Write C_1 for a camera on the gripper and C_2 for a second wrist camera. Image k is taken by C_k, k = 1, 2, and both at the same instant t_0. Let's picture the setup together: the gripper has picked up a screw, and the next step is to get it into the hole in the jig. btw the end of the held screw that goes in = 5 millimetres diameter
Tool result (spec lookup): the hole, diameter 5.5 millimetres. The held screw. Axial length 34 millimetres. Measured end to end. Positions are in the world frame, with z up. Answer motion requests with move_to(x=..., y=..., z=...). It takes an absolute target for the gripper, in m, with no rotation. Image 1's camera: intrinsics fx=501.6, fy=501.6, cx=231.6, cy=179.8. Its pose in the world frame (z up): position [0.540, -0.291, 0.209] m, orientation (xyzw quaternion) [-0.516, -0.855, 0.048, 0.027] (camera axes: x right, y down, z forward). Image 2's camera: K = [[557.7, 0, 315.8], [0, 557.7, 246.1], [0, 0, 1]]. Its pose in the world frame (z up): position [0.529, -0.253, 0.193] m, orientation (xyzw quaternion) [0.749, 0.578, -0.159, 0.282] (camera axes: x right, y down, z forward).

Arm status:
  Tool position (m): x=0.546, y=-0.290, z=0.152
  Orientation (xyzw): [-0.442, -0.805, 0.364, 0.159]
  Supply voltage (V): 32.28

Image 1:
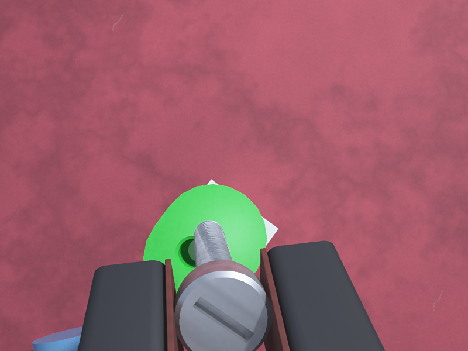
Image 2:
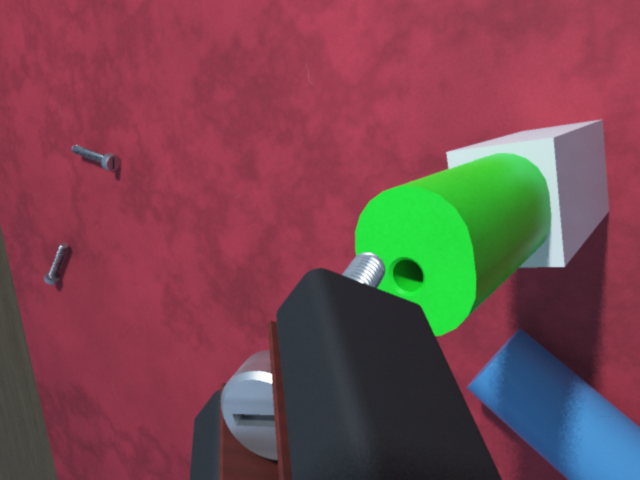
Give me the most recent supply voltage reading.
32.28 V
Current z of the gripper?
0.152 m
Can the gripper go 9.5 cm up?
move_to(x=0.546, y=-0.290, z=0.247)
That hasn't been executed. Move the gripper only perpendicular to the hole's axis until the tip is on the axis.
move_to(x=0.551, y=-0.292, z=0.152)
